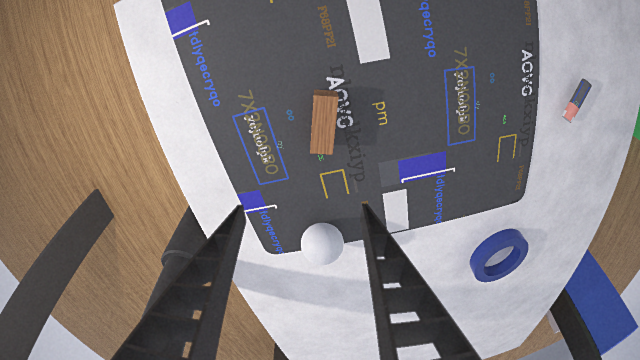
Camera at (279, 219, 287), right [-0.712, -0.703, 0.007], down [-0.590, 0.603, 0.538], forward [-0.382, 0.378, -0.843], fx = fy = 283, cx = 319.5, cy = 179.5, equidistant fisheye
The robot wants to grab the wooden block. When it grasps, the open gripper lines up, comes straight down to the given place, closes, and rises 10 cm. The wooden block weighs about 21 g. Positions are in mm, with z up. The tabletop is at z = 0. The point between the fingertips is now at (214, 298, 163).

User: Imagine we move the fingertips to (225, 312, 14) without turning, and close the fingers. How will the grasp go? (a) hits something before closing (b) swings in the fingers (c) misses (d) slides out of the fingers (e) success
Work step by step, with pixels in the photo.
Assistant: Open fingertips: (260, 124) and (324, 122)
Their height above the table: 14 mm
Way in: a finger hits the wooden block at (324, 119).
Answer: a
